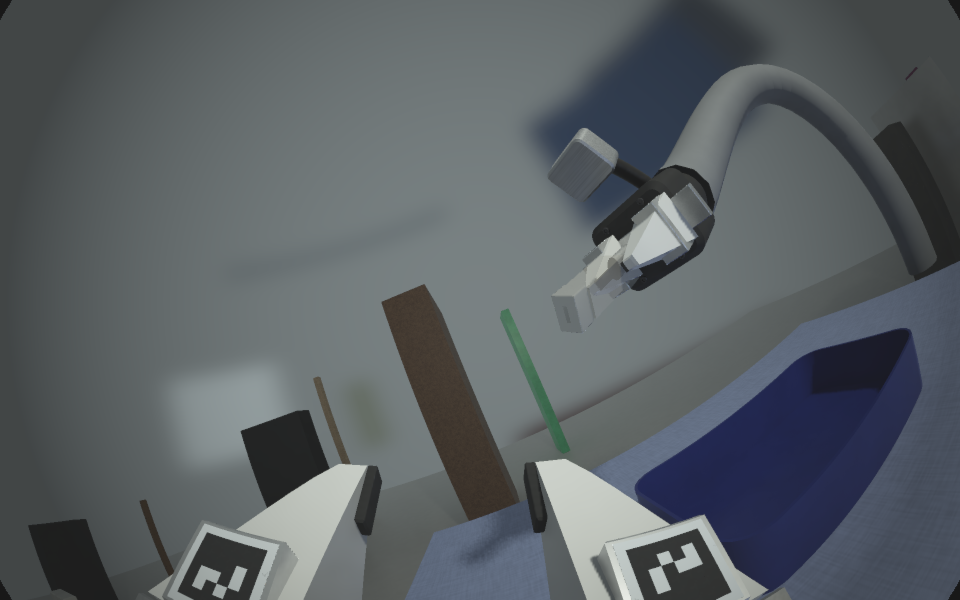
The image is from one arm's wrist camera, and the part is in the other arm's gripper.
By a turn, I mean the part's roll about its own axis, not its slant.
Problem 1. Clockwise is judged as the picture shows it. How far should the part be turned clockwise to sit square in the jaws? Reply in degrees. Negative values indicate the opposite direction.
-29
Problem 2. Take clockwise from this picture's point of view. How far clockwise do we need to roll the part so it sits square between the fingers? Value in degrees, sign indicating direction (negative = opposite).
-29
